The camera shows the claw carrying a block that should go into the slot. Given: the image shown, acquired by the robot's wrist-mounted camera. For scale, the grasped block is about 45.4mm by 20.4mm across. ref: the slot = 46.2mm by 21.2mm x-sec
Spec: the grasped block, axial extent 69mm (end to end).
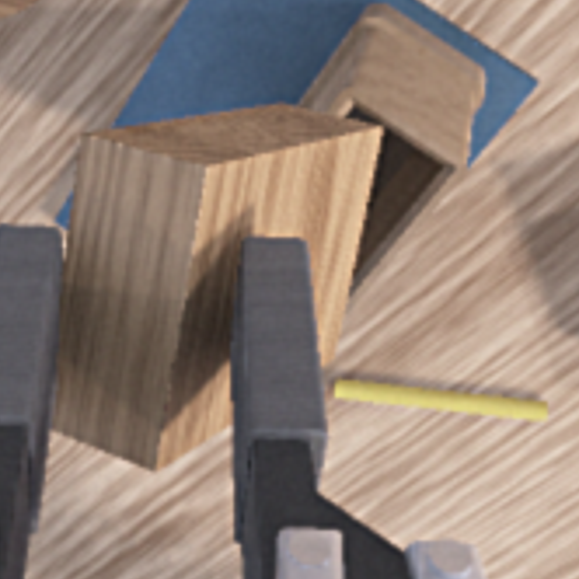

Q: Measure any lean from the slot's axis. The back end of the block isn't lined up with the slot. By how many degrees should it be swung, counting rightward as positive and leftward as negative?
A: +18°
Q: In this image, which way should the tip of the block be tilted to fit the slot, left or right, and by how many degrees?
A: Left, 18 degrees
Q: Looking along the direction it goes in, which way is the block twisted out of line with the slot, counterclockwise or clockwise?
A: It's twisted 26° counterclockwise out of line.
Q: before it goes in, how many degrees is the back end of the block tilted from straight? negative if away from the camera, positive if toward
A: +11°
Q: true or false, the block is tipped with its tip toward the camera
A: false
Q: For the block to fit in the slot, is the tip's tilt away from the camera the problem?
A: Yes
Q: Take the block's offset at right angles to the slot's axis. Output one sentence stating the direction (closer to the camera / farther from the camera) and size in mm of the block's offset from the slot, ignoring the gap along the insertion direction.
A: The block is 3.5 mm closer to the camera.
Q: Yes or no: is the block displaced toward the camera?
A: Yes
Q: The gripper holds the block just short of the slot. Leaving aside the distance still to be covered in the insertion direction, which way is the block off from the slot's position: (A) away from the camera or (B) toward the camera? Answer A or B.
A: B
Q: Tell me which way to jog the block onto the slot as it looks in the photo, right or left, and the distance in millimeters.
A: Right, 3.7 millimeters
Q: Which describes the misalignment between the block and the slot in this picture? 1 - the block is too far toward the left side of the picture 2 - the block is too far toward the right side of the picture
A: 1
